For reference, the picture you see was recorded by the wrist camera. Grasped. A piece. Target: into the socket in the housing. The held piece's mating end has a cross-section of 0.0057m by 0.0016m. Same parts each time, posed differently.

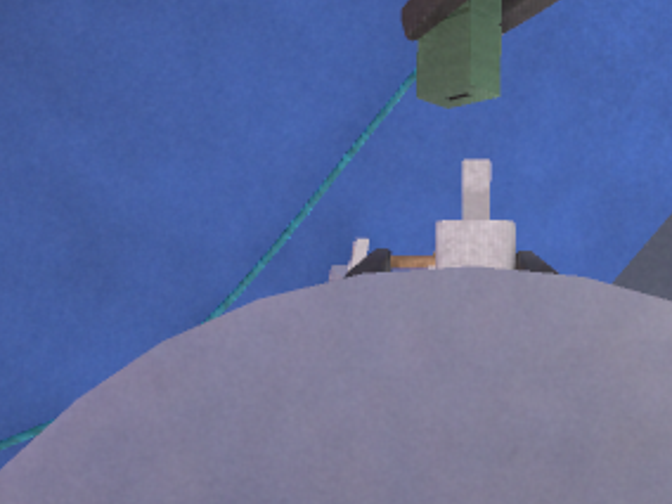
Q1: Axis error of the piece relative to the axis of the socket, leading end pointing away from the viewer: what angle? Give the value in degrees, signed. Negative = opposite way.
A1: 0.0

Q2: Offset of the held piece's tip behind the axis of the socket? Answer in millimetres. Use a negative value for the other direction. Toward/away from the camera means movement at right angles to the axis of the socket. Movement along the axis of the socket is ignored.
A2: 6.6
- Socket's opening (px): [458, 96]
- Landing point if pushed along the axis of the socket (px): [477, 106]

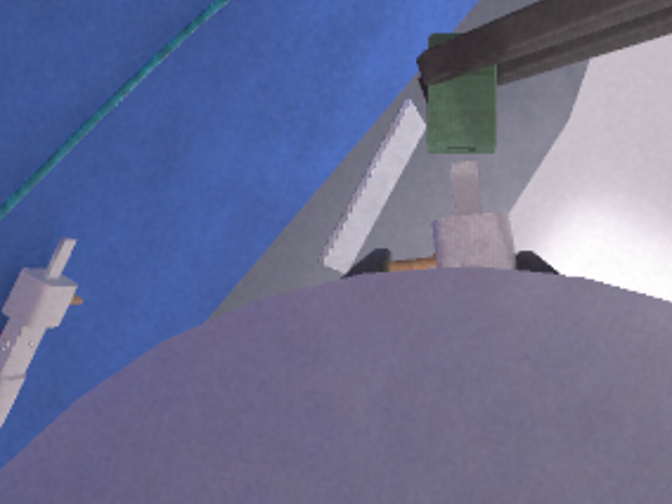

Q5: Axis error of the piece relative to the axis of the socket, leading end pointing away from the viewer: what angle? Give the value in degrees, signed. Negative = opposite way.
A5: 8.9
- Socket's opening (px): [461, 148]
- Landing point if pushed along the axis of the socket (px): [463, 149]

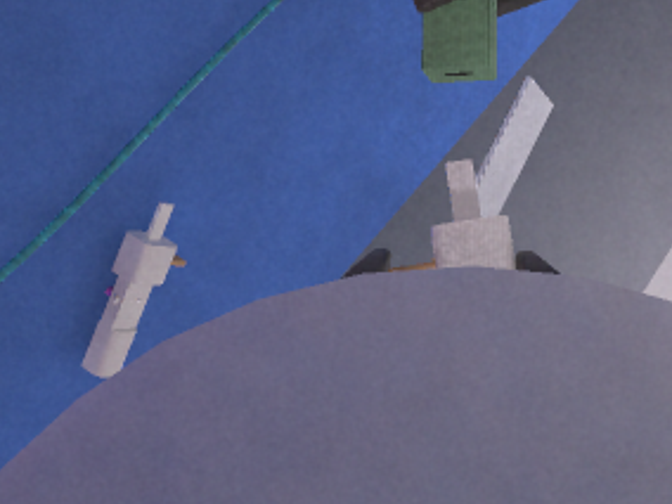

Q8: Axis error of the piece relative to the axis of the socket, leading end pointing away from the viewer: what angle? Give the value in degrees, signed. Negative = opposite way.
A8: 1.6

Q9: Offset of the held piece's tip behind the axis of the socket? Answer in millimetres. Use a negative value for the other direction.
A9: -1.1
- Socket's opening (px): [459, 74]
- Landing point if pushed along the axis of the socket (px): [459, 72]

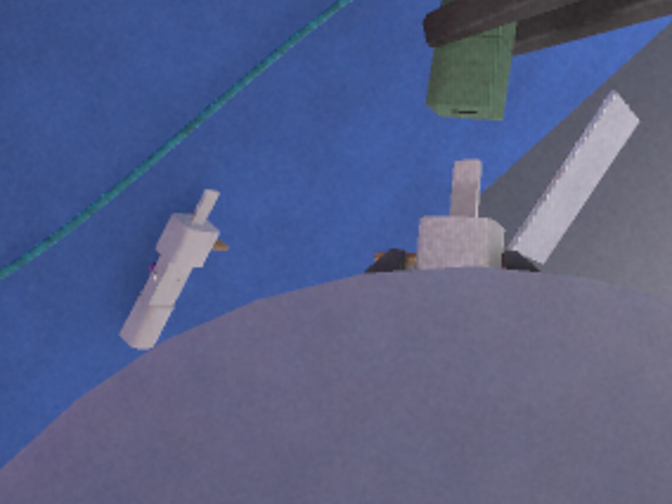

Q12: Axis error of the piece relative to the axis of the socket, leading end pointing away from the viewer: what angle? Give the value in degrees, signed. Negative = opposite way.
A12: 5.8

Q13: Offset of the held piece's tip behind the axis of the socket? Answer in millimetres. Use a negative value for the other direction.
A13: 0.5
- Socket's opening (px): [464, 112]
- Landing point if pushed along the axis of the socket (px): [475, 114]

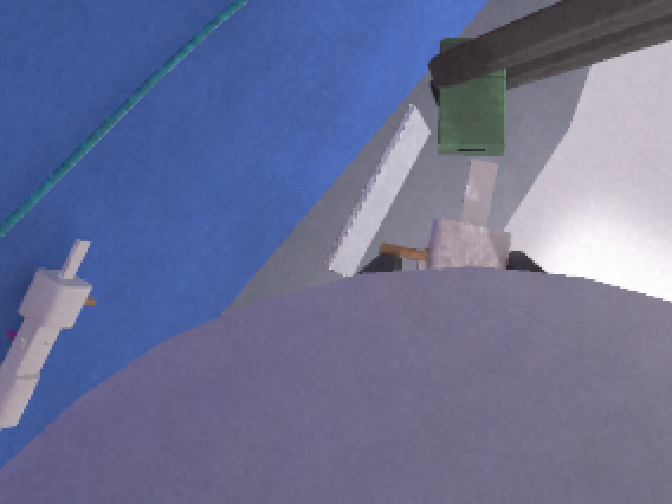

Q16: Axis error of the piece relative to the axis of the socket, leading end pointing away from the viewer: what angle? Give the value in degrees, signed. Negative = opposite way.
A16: -4.9
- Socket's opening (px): [471, 150]
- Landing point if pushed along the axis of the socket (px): [484, 140]
